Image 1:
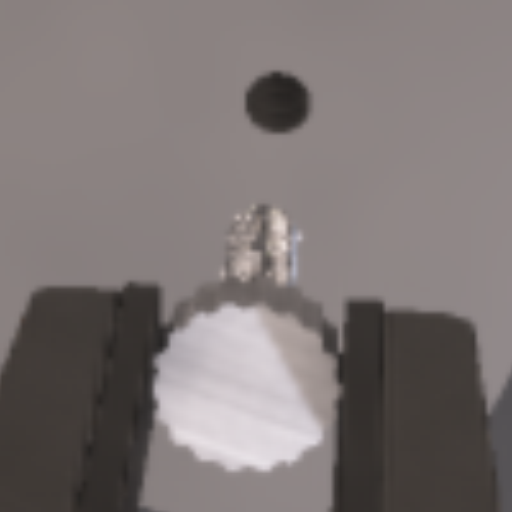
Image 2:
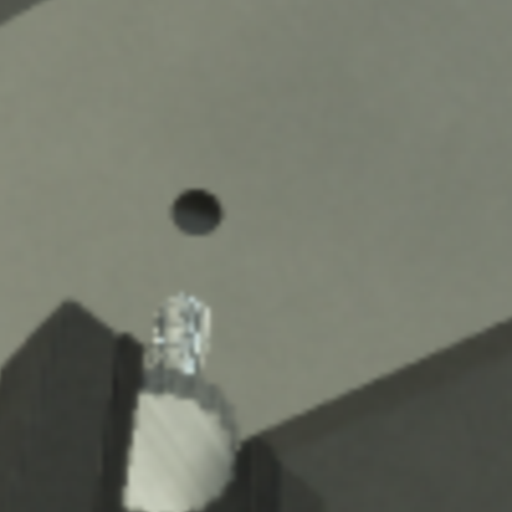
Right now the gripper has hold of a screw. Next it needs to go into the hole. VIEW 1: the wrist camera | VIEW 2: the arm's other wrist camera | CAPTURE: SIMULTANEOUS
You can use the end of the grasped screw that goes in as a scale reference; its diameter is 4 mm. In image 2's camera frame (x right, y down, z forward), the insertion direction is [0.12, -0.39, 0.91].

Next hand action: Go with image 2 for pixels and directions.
It's lined up and straight, so guide it straight in.
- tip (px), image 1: (263, 235)
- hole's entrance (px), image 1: (277, 103)
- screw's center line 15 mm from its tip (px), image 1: (249, 357)
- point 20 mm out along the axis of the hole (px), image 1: (261, 246)
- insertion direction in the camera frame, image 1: [0.11, -0.37, 0.92]
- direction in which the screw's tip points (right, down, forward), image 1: [0.11, -0.33, 0.94]
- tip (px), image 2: (184, 317)
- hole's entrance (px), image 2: (196, 213)
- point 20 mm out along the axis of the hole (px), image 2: (183, 327)
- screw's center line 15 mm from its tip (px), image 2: (166, 427)
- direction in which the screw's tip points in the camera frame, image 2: [0.14, -0.41, 0.90]
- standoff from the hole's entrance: 0.019 m
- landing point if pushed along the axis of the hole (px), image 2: (196, 212)
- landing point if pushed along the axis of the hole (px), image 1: (278, 104)
